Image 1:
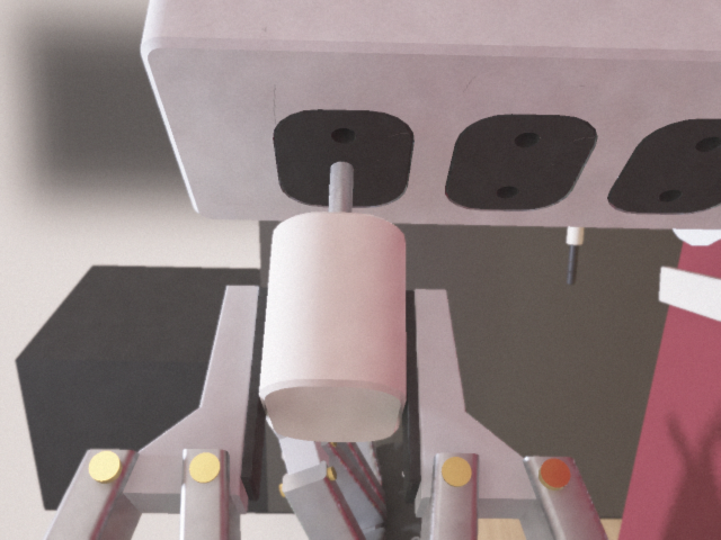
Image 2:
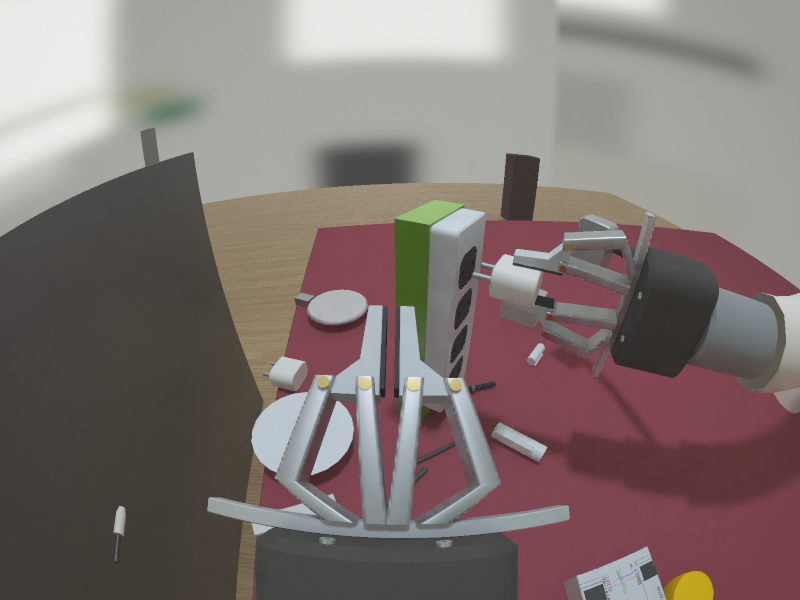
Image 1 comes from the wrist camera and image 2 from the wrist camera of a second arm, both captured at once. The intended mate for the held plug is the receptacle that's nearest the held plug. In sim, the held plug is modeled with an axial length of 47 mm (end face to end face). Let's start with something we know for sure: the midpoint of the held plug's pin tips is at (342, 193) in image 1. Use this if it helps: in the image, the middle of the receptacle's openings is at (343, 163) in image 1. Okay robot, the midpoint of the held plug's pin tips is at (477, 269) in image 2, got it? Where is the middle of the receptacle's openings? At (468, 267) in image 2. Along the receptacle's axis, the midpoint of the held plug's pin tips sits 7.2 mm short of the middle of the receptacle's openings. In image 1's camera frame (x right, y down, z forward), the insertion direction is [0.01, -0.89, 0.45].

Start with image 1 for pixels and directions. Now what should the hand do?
It's lined up and straight, so guide it straight in.
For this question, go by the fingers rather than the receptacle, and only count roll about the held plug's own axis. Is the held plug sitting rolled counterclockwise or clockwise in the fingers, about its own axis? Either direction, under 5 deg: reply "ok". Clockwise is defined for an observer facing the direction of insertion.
ok
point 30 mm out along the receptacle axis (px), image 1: (340, 294)
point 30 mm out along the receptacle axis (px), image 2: (506, 277)
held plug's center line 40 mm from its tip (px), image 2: (530, 283)
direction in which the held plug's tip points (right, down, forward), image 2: [-0.85, -0.26, 0.45]
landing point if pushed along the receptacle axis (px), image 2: (468, 267)
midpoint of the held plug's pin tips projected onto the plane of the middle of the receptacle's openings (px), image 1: (342, 163)
